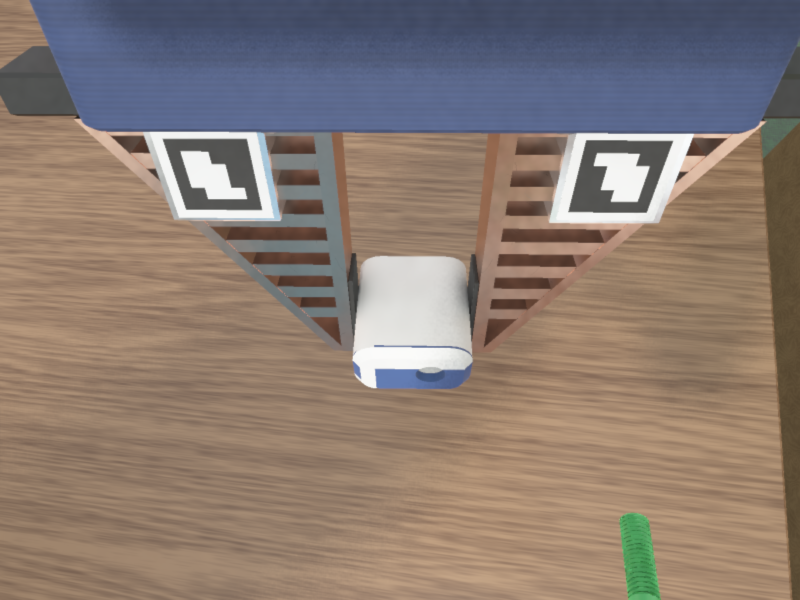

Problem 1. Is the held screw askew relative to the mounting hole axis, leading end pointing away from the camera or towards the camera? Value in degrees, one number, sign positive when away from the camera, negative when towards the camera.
18
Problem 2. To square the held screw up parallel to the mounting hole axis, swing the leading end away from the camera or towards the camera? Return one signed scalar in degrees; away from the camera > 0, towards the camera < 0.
-18
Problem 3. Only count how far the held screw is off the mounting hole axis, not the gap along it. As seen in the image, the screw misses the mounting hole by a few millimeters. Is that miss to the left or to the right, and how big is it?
To the right, 29.1 mm
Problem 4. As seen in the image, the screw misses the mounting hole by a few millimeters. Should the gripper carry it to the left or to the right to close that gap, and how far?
To the left, 29.1 mm
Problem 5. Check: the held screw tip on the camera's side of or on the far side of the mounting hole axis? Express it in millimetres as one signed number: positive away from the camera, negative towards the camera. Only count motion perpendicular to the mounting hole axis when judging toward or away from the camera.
-0.5
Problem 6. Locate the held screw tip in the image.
(633, 520)
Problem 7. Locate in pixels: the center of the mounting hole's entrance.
(430, 374)
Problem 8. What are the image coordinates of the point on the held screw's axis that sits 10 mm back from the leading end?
(643, 590)
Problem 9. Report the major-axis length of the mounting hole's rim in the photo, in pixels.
30 px
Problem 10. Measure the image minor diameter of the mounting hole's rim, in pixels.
15 px
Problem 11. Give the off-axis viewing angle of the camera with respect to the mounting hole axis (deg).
60 degrees
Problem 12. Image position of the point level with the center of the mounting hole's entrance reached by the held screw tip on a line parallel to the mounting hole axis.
(595, 357)
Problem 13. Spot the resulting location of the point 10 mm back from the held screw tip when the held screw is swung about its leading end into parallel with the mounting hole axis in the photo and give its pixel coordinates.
(652, 599)
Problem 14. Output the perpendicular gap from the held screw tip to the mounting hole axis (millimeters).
29.1 mm
